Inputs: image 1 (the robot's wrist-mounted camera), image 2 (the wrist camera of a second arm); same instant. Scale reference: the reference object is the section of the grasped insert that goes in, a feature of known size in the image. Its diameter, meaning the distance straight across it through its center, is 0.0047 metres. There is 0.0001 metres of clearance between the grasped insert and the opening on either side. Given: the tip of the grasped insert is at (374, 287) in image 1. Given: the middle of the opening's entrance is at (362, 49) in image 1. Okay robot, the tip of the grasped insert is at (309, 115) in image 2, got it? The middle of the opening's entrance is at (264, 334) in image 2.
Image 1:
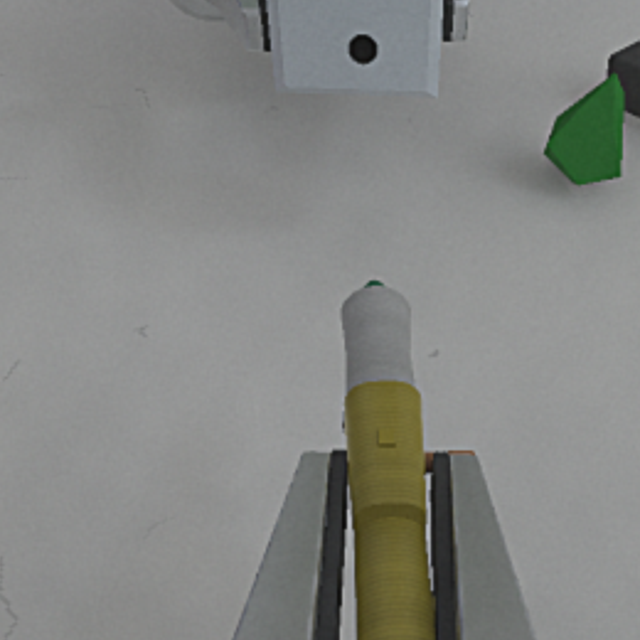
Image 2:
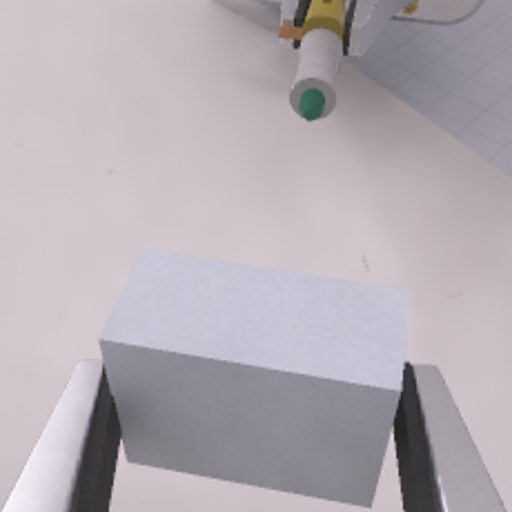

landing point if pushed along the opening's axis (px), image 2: (236, 354)
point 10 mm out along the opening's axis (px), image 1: (360, 76)
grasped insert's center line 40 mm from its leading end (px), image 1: (390, 539)
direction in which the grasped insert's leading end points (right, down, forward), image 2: [-0.12, 0.75, -0.66]
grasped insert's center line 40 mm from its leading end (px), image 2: (327, 14)
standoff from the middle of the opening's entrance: 58.8 mm
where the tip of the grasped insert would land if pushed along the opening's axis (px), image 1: (384, 78)
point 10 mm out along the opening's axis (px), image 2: (279, 279)

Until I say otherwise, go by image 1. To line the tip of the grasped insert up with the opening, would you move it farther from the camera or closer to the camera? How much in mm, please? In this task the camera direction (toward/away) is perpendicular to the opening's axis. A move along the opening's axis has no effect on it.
closer, 4.7 mm

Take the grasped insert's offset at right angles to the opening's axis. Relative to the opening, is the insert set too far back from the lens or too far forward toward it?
Too far back from the lens, 4.7 mm.

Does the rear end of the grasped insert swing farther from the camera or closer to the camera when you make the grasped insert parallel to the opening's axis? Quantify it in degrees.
farther, 1°

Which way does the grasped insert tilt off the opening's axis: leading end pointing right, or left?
left

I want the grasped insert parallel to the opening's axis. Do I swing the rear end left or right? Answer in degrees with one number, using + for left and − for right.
+4
